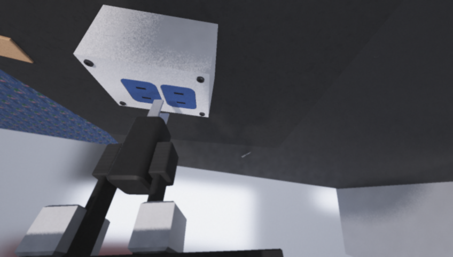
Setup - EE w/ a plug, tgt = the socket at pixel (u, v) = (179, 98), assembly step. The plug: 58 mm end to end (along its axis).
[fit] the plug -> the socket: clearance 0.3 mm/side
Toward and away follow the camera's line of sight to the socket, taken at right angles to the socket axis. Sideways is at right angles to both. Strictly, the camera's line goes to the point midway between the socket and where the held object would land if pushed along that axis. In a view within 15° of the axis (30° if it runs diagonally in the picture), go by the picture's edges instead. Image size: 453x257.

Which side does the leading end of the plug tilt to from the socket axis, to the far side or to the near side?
far side
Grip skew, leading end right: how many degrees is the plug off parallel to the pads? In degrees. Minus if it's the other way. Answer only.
3
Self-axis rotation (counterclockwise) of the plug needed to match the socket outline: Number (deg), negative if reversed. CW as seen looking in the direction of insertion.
-8
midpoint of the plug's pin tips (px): (162, 107)
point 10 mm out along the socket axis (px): (177, 109)
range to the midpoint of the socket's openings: 13.9 cm
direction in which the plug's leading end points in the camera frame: [0.02, -0.77, 0.64]
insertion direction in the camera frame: [0.10, -0.91, 0.40]
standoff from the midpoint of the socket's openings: 12.7 mm
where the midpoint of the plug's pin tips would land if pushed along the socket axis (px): (166, 92)
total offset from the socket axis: 10.8 mm
